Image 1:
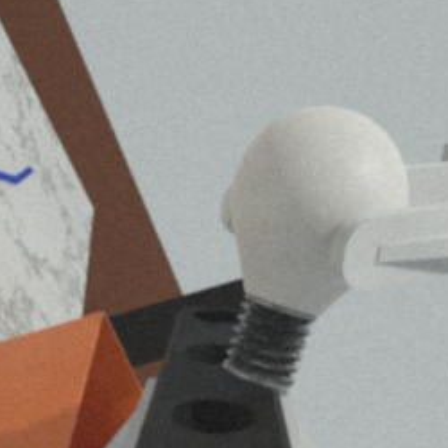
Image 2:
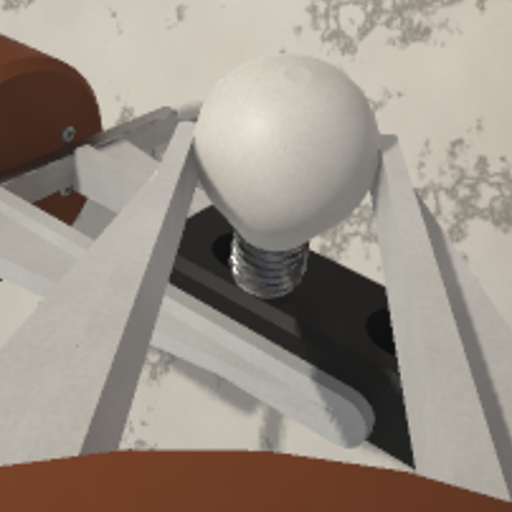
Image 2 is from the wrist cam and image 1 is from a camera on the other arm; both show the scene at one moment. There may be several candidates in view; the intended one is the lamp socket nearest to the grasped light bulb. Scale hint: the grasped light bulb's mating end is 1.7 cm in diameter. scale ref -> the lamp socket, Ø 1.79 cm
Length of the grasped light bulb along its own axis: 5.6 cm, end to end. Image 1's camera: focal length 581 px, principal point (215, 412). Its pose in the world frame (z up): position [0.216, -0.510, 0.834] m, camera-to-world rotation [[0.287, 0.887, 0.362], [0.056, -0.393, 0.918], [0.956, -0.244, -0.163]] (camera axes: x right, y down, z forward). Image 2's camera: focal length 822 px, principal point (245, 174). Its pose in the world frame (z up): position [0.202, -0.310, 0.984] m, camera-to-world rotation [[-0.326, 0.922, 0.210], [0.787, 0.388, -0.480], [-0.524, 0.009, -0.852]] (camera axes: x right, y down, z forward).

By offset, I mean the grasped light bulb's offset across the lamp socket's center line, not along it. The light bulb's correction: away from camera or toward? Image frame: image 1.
Toward the camera.
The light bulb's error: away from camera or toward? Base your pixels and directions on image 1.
Away from the camera.
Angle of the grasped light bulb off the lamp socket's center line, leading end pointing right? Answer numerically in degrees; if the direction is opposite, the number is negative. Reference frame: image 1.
-15
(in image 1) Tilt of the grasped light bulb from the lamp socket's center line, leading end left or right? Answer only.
Left
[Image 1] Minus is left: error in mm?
9.1 mm
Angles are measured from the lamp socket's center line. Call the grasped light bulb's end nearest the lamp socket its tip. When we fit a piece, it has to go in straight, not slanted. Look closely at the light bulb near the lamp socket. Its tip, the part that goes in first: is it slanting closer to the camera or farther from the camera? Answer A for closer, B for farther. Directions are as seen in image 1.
A
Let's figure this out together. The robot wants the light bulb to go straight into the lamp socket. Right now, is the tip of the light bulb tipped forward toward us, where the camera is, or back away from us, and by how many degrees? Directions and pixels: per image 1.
Forward toward us, 8 degrees.
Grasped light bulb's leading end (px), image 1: (257, 376)
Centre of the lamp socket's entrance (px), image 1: (212, 415)
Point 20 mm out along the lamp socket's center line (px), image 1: (216, 321)
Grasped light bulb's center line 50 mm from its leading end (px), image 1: (337, 144)
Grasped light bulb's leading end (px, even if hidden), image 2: (266, 269)
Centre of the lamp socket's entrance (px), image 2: (248, 251)
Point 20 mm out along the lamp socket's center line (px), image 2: (260, 180)
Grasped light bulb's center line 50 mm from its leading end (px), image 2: (293, 99)
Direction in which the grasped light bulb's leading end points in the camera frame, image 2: [-0.08, 0.70, 0.71]
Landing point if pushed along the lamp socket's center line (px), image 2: (263, 287)
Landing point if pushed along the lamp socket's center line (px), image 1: (255, 398)
